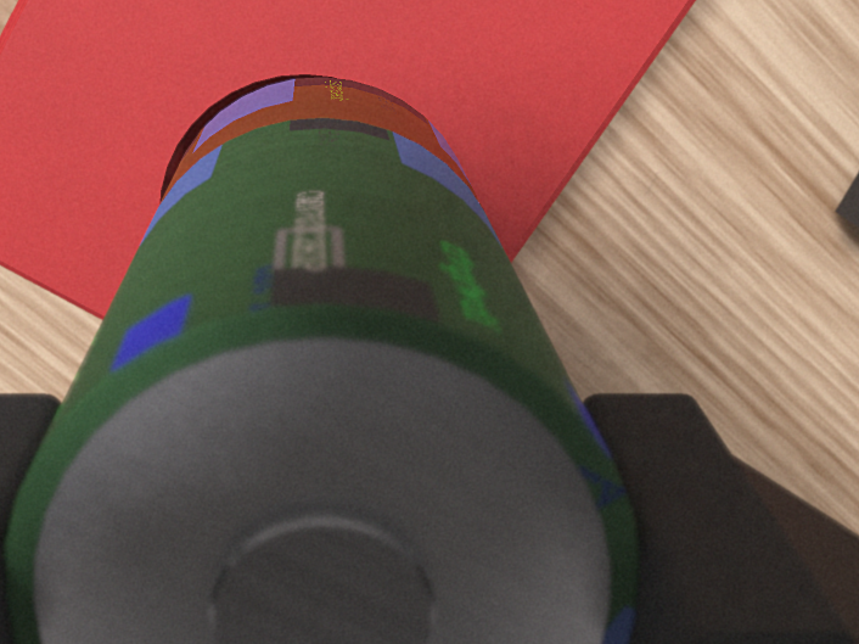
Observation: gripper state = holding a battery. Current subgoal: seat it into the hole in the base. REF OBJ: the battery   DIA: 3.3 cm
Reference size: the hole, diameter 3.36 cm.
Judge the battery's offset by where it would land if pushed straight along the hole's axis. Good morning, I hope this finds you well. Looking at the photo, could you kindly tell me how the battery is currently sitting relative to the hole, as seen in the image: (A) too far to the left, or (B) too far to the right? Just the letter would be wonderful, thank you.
B
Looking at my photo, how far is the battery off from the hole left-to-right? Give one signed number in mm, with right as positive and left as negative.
+1.8 mm
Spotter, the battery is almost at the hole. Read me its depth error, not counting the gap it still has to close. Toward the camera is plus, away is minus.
+1.7 mm
